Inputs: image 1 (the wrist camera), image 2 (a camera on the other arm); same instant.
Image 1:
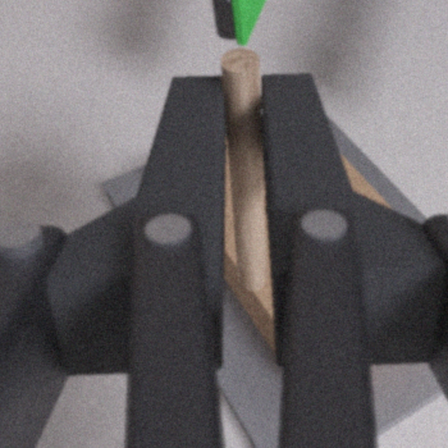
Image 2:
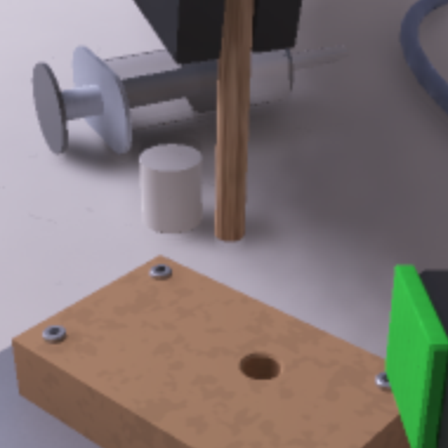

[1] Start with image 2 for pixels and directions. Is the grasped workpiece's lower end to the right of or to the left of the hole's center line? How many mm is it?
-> Left, 6.1 mm
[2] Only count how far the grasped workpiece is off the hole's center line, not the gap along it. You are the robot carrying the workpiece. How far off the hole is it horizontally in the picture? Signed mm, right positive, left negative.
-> -6.1 mm
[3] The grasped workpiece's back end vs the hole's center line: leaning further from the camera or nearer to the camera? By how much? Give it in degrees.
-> Nearer, 1°
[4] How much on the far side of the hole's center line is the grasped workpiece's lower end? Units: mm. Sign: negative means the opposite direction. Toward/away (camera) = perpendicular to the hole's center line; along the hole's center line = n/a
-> +27.3
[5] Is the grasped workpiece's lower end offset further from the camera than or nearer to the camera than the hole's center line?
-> Further
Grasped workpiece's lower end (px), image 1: (252, 278)
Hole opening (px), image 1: (270, 202)
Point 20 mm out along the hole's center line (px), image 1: (269, 142)
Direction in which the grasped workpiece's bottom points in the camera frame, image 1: [0.02, 0.72, 0.69]
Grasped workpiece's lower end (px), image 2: (229, 234)
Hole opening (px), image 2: (261, 366)
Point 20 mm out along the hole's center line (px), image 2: (264, 266)
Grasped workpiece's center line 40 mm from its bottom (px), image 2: (235, 26)
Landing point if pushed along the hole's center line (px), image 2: (229, 279)
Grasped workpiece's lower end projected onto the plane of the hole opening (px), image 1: (253, 306)
